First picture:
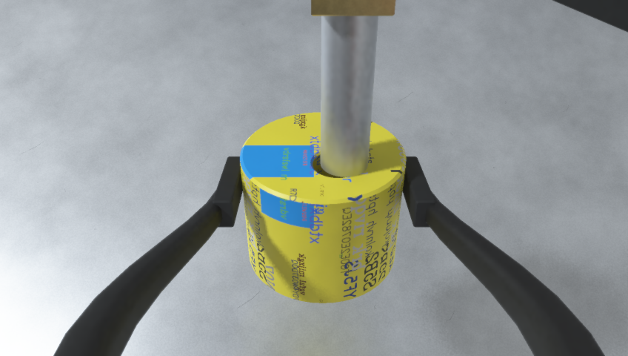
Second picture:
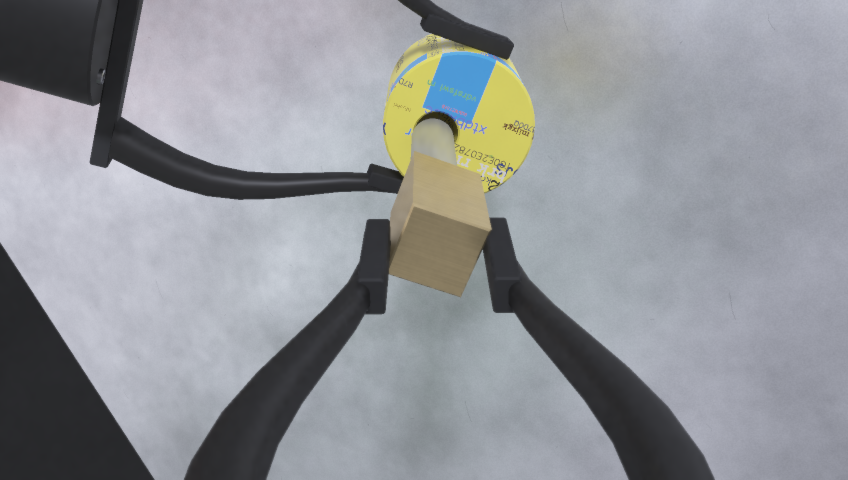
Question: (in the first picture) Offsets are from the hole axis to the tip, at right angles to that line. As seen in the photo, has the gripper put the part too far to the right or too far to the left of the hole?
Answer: It has put it too far to the right.
